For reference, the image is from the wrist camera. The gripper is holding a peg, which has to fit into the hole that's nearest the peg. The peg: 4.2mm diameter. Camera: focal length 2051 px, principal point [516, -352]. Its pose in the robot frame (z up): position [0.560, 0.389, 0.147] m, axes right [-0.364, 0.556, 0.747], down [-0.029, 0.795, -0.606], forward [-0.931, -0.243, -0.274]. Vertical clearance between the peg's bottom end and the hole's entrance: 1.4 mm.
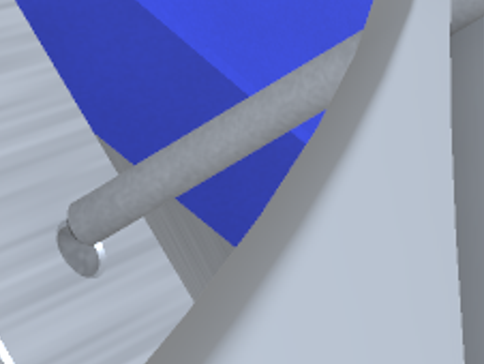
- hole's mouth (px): [81, 248]
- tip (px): [77, 227]
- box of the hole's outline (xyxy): [60, 223, 102, 274]
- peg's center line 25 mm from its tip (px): [300, 95]
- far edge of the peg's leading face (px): [85, 221]
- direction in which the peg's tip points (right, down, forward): [-0.82, 0.52, 0.25]
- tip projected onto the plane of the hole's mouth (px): [67, 235]
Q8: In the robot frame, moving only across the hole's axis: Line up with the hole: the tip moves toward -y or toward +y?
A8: +y
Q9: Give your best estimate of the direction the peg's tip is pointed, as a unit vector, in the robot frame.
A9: [0.05, -0.10, -0.99]
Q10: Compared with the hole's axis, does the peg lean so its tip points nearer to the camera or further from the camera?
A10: nearer
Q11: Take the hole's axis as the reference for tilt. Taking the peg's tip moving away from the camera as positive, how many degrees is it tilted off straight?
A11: -2°
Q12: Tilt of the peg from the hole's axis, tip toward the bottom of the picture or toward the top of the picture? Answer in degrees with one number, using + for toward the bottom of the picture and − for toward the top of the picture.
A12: -6
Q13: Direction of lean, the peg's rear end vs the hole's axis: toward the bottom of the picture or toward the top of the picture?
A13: down
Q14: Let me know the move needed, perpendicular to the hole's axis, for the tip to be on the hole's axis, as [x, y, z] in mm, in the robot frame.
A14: [-0.8, 1.6, 0.0]
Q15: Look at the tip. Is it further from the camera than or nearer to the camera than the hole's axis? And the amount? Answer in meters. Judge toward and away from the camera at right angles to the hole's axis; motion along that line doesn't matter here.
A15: nearer, 0.0006 m
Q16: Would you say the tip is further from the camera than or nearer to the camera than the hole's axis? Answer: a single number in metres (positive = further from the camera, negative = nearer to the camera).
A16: -0.0006
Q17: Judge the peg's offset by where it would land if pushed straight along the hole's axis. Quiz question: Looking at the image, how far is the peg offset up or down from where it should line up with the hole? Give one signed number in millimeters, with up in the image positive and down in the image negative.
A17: +1.7 mm
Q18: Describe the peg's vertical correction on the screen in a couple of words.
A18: Move it down
